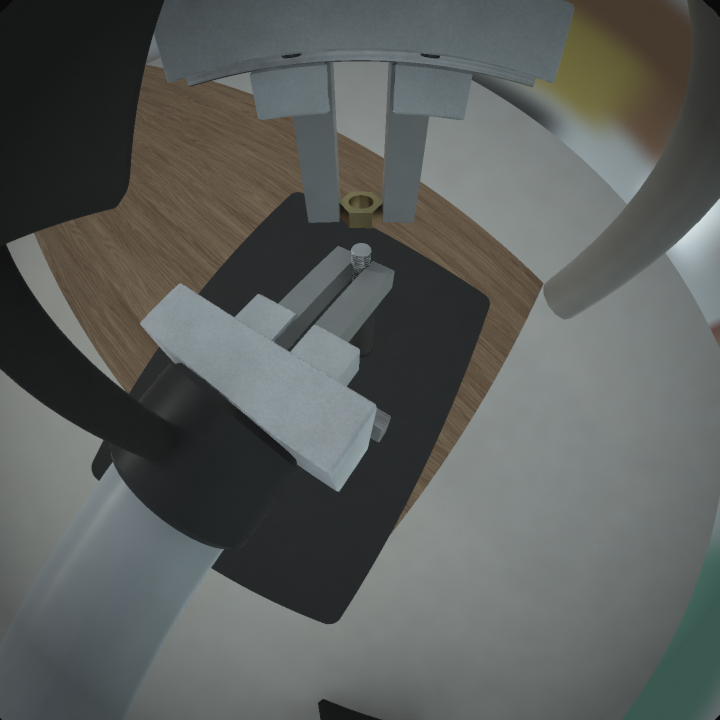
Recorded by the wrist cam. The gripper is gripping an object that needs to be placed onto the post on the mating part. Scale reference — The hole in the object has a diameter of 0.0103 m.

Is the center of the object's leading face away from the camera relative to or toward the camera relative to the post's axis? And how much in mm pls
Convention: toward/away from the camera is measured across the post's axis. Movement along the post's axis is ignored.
0 mm

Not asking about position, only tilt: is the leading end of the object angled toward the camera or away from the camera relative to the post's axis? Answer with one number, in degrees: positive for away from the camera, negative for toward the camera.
0

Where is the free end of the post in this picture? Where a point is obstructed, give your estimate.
(361, 249)

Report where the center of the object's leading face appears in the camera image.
(361, 217)

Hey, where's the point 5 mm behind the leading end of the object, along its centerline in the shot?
(361, 208)

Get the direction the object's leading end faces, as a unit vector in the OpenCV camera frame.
[0.01, 0.43, 0.90]

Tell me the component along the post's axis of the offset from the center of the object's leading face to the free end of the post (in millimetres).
20 mm

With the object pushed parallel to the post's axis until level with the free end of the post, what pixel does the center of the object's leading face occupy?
(361, 249)
